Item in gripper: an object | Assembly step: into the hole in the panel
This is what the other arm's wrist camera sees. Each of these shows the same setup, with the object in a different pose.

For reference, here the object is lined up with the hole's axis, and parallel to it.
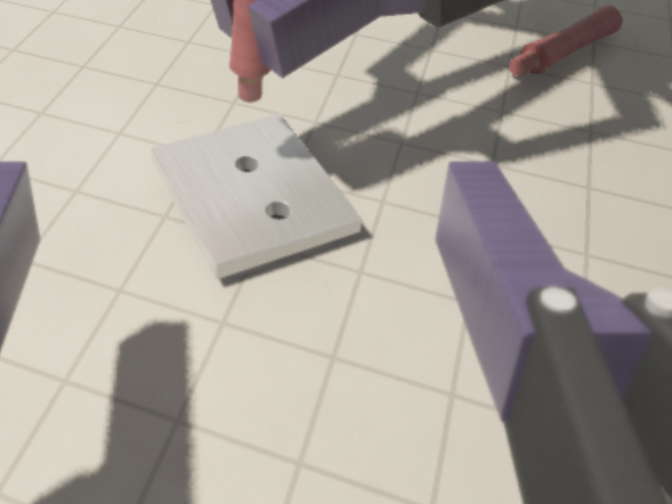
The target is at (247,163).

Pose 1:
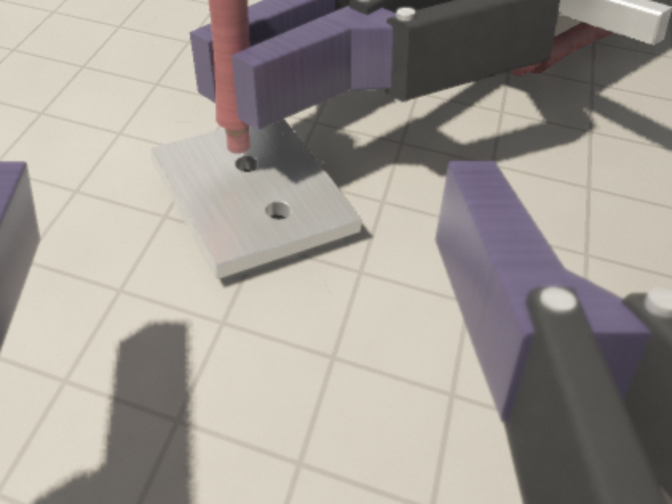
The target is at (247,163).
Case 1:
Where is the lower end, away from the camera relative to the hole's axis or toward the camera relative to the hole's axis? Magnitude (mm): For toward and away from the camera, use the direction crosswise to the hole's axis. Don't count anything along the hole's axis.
2 mm toward
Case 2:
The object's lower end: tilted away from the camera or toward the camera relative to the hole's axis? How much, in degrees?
5 deg toward
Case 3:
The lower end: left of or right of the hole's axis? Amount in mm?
3 mm left
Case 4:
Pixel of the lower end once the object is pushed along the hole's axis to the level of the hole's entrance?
(237,168)

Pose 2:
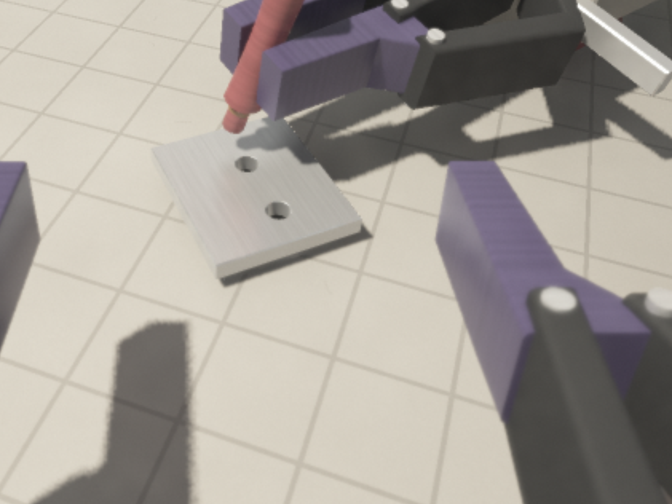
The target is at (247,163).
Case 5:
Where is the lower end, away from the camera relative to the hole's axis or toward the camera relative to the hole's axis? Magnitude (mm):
7 mm away
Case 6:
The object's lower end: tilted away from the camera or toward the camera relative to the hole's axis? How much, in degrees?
1 deg toward
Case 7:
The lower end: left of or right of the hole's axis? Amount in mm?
5 mm left
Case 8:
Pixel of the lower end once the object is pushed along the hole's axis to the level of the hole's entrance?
(232,147)

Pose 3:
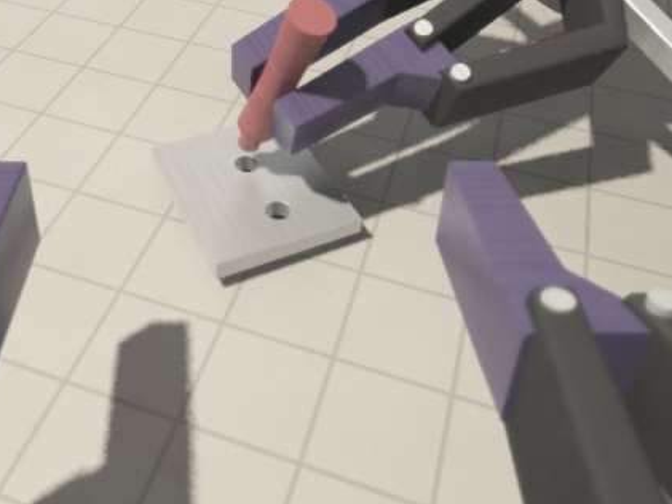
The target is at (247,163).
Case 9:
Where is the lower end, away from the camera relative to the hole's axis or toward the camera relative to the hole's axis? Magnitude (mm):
0 mm
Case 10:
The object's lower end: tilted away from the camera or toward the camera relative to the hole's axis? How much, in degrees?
17 deg away
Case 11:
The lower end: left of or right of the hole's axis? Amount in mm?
0 mm
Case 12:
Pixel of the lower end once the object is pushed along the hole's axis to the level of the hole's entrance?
(247,163)

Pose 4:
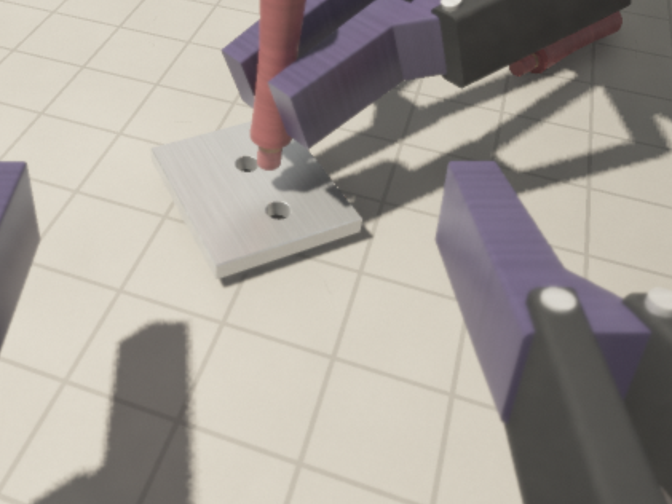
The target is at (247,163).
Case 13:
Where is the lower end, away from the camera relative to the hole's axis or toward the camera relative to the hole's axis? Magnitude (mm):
10 mm toward
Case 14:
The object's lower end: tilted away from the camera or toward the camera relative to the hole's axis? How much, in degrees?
0 deg
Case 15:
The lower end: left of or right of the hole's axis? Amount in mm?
6 mm right
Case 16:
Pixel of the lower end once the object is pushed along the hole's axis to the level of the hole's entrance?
(267,188)

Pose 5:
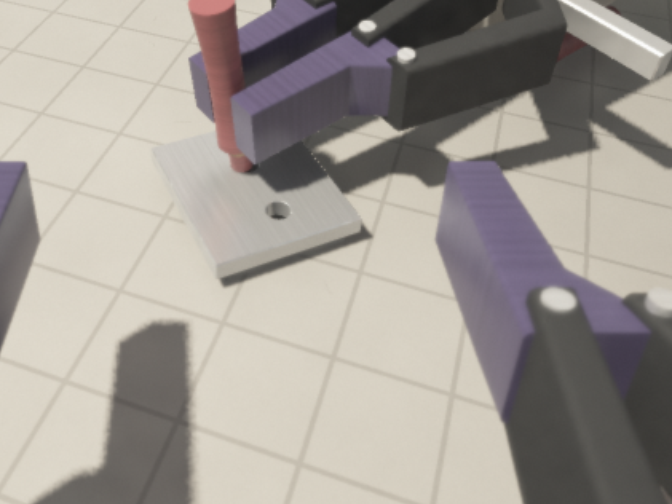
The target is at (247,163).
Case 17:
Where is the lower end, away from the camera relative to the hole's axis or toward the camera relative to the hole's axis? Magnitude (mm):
1 mm toward
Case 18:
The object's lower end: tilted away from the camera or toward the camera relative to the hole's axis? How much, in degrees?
3 deg away
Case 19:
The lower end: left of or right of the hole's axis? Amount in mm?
2 mm left
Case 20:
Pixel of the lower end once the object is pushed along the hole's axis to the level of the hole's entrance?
(241,166)

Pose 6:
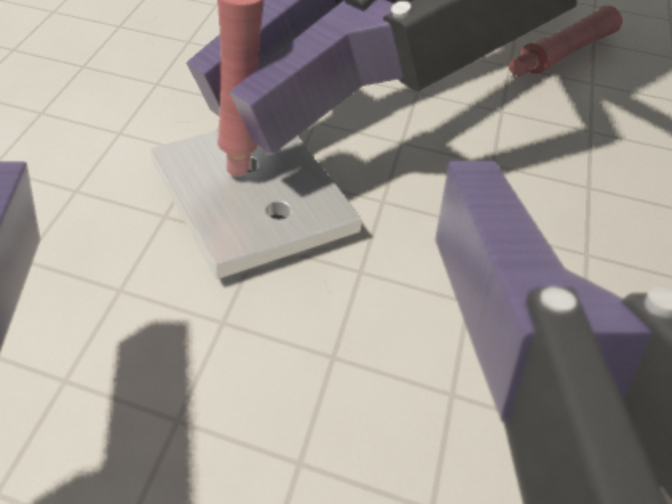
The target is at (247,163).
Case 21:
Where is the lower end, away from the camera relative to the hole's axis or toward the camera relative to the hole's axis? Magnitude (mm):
6 mm toward
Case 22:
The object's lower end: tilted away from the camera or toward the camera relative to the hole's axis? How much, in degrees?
0 deg
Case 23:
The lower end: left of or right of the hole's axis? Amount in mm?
3 mm left
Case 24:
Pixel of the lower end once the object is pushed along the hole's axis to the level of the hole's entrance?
(237,176)
